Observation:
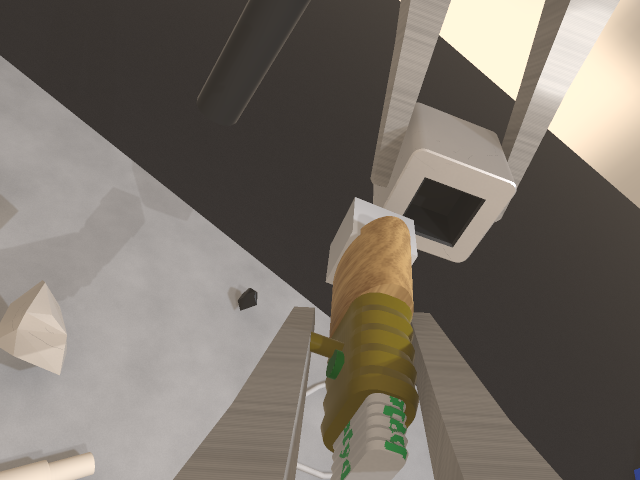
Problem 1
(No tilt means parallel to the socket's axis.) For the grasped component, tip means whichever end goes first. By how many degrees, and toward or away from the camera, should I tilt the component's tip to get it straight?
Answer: 4 degrees, toward the camera.
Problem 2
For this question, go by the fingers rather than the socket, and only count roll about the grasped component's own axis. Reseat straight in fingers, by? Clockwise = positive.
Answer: -21°
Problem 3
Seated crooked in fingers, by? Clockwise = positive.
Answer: +21°
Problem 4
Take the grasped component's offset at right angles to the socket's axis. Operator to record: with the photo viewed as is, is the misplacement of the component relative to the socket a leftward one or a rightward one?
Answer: Leftward
